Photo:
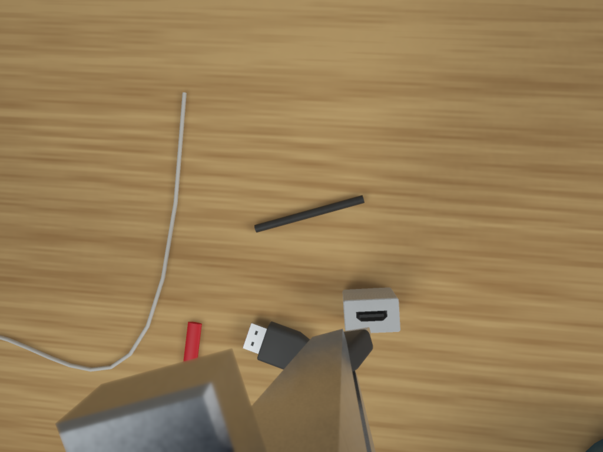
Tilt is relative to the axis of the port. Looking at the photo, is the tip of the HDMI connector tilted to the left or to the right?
To the right.

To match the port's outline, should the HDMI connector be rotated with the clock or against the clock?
with

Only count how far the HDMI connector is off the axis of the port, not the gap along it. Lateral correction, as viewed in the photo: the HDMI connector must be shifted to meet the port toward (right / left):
Right

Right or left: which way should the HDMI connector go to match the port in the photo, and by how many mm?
Right, 9 mm

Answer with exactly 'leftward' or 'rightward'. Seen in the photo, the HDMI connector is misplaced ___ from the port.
leftward
